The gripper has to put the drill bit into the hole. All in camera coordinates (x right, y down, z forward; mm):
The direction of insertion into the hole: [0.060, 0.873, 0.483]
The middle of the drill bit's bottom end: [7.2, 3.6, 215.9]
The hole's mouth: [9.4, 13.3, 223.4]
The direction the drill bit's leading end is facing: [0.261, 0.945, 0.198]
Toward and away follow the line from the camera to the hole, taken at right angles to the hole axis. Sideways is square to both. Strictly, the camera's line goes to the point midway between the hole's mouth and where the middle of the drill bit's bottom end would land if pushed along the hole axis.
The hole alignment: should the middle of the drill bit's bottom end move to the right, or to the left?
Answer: right
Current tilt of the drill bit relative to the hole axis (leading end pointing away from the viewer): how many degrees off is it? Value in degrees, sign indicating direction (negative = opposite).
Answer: -17
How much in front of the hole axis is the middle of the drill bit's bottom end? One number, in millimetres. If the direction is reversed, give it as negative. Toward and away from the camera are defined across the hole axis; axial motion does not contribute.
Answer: 1.9
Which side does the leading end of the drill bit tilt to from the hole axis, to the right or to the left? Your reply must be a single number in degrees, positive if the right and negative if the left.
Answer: 12
